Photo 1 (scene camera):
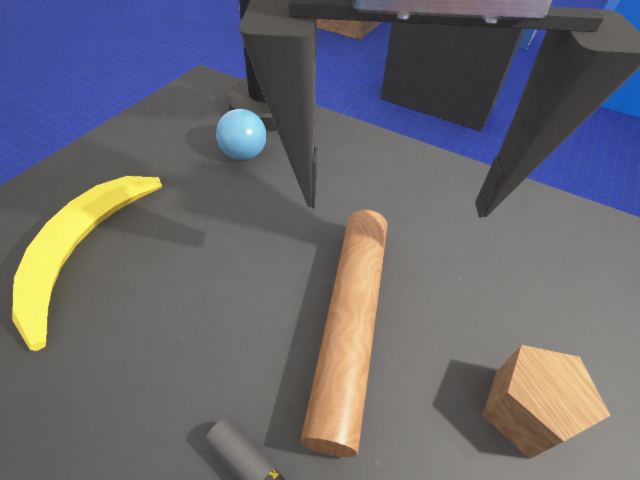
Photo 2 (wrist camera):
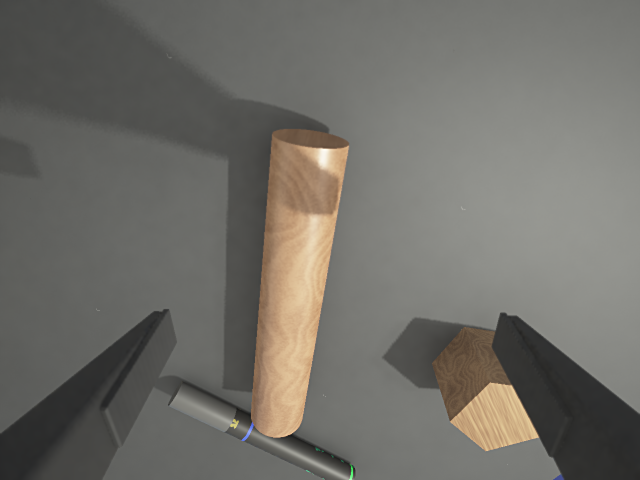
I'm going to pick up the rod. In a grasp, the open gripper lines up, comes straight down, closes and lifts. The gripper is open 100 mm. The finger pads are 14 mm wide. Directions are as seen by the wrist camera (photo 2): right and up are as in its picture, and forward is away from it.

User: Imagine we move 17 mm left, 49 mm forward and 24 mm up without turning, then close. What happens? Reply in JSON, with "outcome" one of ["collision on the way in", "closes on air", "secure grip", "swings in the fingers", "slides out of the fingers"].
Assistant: {"outcome": "slides out of the fingers"}
